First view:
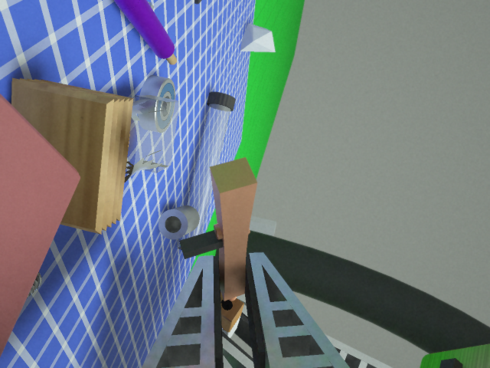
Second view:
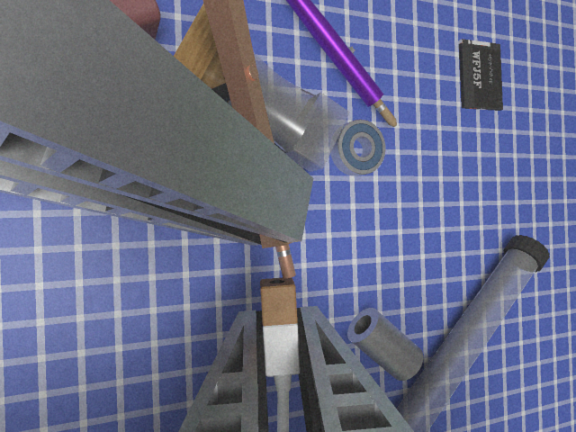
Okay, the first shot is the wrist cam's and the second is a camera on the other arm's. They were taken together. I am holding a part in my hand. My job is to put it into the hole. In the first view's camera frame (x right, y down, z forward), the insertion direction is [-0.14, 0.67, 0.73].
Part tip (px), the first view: (231, 296)
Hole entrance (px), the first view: (227, 305)
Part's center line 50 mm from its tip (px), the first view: (232, 238)
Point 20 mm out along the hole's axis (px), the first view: (233, 279)
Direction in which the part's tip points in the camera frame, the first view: [-0.03, 0.56, 0.83]
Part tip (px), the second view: (289, 276)
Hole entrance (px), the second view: (277, 281)
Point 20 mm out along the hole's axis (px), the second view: (272, 208)
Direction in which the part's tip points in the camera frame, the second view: [0.23, 0.97, 0.07]
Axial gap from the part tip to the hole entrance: 0.11 cm
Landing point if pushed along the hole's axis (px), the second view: (289, 280)
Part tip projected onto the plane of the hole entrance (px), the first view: (231, 297)
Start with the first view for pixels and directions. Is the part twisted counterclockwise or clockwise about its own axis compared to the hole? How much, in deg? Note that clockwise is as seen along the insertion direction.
Clockwise, 38°
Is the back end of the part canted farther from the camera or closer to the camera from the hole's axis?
Closer
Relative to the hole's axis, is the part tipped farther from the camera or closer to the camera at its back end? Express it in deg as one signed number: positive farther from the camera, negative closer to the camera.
-9
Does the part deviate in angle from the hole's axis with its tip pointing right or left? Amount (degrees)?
Right, 4°
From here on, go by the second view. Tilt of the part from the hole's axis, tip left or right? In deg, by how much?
Right, 10°
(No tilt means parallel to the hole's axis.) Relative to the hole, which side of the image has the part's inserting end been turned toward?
Right
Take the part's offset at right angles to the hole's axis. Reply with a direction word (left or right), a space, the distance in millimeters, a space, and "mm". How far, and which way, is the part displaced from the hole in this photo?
right 3.4 mm
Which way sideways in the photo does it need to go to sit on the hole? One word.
left
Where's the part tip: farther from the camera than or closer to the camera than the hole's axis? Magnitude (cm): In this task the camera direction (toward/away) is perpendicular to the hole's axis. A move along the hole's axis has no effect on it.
Farther, 0.05 cm
